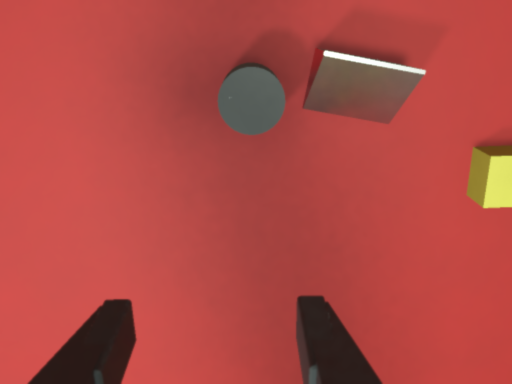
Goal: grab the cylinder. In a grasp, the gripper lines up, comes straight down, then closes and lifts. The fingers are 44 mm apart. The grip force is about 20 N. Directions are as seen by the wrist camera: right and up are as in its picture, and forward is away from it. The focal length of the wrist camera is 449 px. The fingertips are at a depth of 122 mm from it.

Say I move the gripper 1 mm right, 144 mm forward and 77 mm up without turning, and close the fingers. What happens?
A finger hits the cylinder on the way in.

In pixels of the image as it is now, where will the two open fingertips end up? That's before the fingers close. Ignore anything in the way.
[202, 120] and [276, 119]

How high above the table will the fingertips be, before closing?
13 mm
